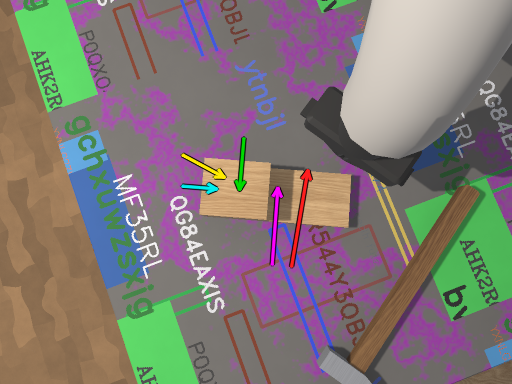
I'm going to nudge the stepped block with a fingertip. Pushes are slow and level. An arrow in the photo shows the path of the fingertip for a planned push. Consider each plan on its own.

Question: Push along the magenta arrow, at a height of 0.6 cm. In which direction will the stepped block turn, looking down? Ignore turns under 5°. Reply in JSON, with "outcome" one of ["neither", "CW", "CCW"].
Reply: {"outcome": "CCW"}

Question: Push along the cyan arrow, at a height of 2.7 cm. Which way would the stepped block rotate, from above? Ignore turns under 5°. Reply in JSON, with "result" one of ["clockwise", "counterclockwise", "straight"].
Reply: {"result": "straight"}

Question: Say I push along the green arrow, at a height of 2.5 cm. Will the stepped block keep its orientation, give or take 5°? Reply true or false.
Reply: false

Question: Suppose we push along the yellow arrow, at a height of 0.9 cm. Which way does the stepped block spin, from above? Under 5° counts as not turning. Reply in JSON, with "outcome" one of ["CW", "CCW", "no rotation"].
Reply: {"outcome": "no rotation"}
